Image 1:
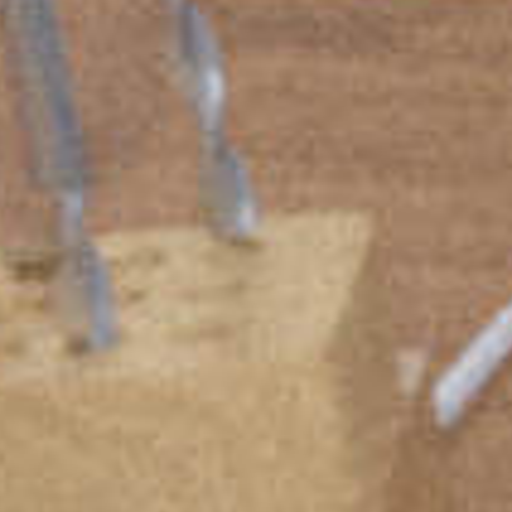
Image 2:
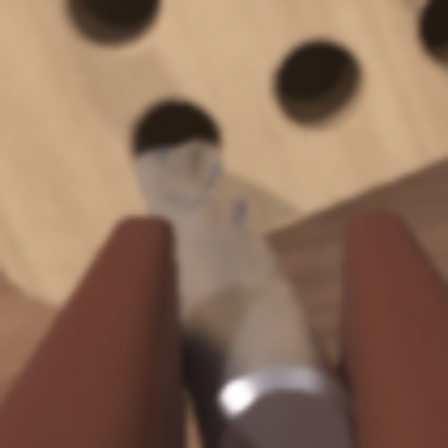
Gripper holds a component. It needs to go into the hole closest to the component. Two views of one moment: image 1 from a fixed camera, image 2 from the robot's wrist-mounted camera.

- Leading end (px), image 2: (178, 167)
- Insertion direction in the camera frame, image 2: [-0.04, -0.30, 0.95]

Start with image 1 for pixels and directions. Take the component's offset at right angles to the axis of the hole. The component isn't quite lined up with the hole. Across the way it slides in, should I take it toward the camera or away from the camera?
toward

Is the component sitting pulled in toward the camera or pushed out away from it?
Pushed out away from the camera, 1 mm.
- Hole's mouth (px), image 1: (231, 248)
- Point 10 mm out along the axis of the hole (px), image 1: (218, 178)
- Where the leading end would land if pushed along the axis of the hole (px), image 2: (178, 162)

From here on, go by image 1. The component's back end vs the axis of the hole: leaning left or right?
Left

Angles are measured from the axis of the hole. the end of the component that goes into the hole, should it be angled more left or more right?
left
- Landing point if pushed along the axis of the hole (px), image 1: (237, 244)
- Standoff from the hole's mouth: 2 mm
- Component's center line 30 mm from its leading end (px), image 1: (180, 16)
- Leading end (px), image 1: (234, 229)
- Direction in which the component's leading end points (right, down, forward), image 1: [0.22, 0.92, 0.31]

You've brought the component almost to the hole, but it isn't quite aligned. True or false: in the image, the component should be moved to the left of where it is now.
True

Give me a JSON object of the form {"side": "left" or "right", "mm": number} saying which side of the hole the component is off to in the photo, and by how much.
{"side": "right", "mm": 1}
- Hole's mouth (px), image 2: (177, 146)
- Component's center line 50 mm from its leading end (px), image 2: (241, 334)

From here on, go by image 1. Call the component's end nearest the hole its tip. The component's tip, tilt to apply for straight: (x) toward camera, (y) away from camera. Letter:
y

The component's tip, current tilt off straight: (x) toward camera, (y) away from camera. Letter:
x
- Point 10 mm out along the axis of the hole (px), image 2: (178, 169)
